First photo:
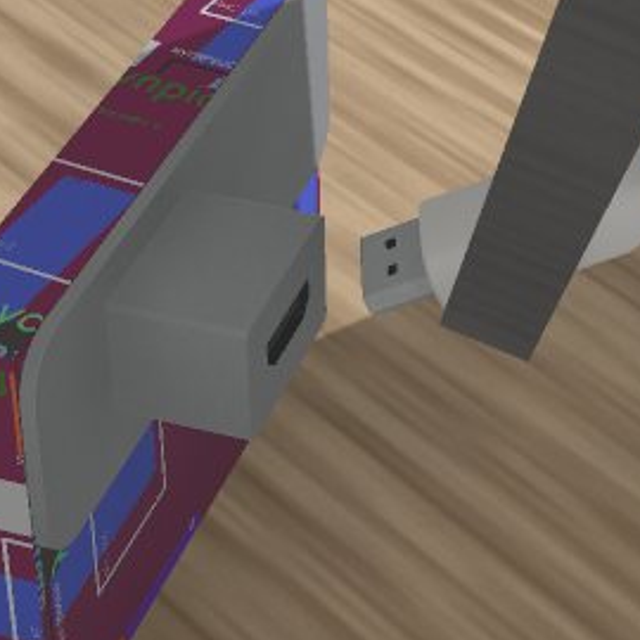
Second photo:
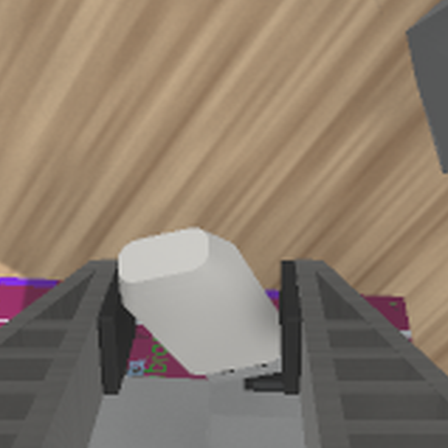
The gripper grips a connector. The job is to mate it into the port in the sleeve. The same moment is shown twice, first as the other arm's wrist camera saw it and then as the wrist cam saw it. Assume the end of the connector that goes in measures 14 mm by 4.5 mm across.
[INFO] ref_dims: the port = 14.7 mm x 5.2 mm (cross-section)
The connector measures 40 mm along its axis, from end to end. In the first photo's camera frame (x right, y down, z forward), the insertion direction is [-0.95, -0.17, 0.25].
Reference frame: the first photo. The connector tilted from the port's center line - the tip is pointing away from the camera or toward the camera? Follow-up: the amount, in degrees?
3.4° toward

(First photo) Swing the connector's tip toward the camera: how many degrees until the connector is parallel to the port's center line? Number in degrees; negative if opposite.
-3.4

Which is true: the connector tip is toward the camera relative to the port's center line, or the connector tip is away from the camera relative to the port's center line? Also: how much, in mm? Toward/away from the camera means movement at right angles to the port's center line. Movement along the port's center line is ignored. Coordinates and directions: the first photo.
2.1 mm away

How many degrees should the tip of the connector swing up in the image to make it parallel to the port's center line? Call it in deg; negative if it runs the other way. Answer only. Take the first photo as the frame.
30.3

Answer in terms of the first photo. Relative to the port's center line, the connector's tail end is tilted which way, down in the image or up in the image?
Up

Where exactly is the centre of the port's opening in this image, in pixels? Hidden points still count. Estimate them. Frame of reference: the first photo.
[288, 326]

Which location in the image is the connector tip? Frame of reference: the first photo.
[366, 281]

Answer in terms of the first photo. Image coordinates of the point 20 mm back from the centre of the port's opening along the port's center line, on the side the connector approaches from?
[436, 357]

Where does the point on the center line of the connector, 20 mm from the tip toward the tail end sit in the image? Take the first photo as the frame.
[512, 230]

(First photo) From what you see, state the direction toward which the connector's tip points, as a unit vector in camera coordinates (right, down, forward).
[-0.94, 0.34, 0.11]

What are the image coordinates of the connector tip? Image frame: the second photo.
[251, 365]

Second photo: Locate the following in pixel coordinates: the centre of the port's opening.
[283, 382]

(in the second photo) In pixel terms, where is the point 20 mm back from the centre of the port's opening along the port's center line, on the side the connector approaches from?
[293, 300]

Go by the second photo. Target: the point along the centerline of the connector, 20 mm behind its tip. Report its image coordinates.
[211, 316]

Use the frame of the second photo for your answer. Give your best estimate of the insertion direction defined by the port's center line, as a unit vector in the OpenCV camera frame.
[-0.06, 0.75, 0.65]

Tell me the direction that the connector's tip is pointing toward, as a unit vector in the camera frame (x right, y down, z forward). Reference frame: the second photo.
[0.31, 0.43, 0.85]

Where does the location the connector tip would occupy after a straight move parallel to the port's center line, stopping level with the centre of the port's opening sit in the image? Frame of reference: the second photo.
[248, 398]

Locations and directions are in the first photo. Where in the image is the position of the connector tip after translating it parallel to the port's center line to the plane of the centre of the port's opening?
[305, 268]
